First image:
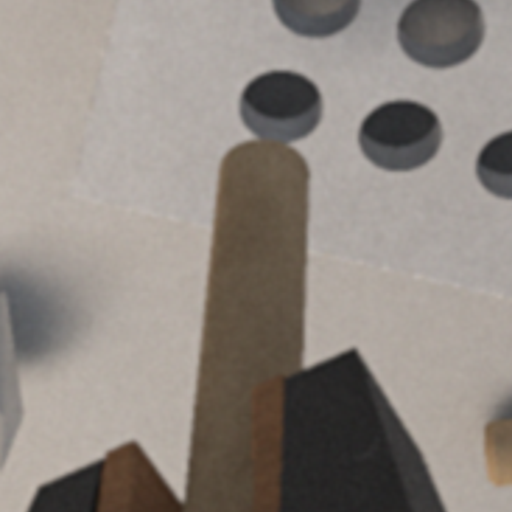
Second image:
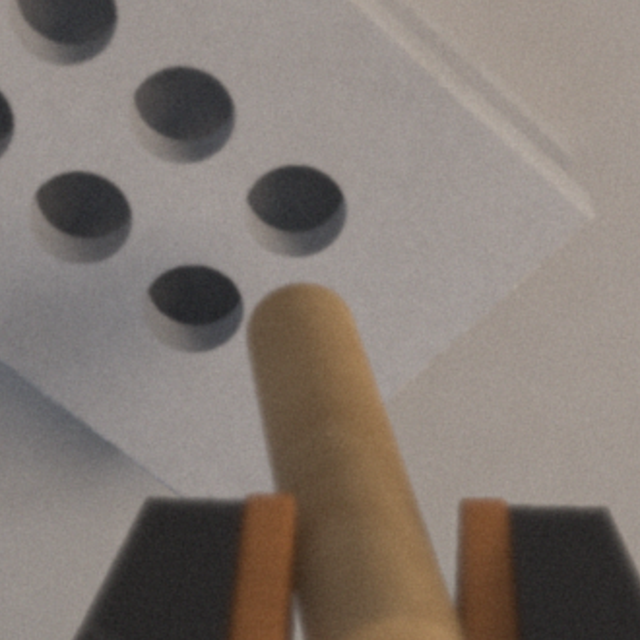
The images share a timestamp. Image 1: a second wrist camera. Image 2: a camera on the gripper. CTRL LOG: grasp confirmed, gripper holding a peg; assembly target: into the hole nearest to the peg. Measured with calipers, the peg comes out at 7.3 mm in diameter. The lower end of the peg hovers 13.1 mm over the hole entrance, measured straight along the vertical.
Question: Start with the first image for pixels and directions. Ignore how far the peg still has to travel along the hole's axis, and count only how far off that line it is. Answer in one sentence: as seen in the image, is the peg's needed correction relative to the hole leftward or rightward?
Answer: Its needed correction is rightward.

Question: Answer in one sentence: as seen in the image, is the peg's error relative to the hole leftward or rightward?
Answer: Its error is leftward.

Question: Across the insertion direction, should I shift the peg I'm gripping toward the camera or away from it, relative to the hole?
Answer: I should shift it away from the camera.

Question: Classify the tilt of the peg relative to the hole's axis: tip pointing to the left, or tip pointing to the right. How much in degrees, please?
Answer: right, 1.5 degrees

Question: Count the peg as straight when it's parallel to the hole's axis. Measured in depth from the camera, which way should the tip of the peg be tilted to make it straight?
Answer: Away from the camera
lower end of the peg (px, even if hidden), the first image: [264, 167]
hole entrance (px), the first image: [281, 107]
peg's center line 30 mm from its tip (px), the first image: [243, 473]
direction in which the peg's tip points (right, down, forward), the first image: [0.08, -0.65, 0.76]
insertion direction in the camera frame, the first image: [0.06, -0.54, 0.84]
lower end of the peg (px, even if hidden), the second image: [299, 329]
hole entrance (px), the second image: [295, 211]
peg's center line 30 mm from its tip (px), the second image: [360, 558]
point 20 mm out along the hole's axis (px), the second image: [299, 349]
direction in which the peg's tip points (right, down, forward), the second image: [-0.12, -0.32, 0.94]
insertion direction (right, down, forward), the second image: [-0.03, -0.42, 0.91]
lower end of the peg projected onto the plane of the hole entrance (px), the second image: [297, 241]
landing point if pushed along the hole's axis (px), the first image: [267, 86]

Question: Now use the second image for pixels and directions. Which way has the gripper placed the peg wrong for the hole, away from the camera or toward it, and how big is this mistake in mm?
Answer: Away from the camera, 2.4 mm.
